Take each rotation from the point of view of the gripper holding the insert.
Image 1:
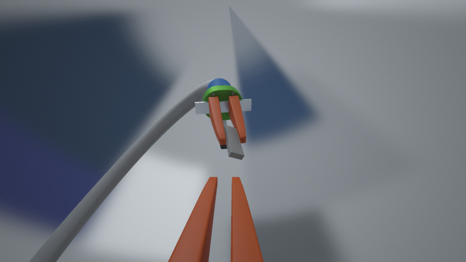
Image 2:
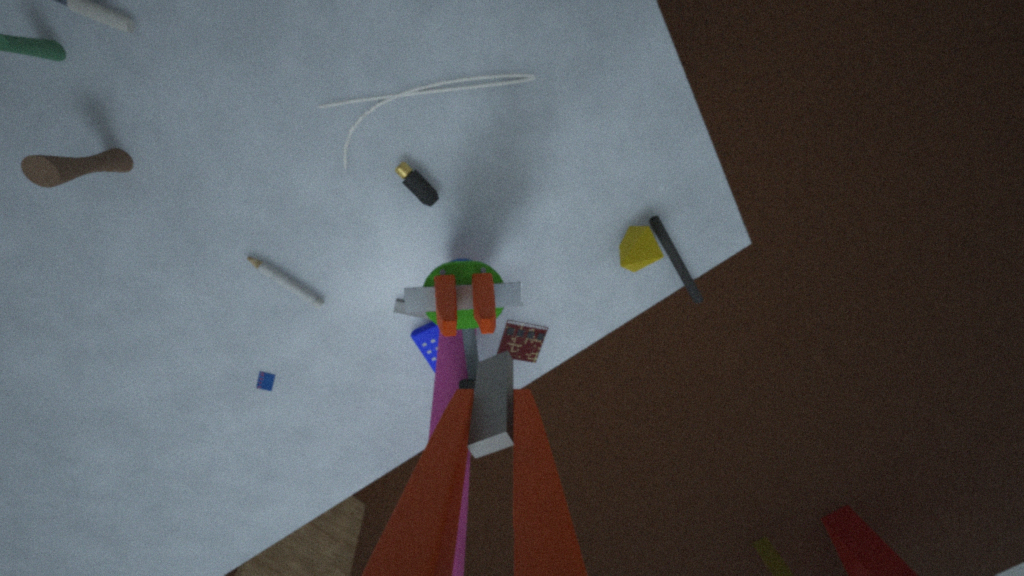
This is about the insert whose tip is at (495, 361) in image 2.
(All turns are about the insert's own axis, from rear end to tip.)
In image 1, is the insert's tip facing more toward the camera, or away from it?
Toward

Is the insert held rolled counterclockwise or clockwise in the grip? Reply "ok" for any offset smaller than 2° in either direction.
Counterclockwise
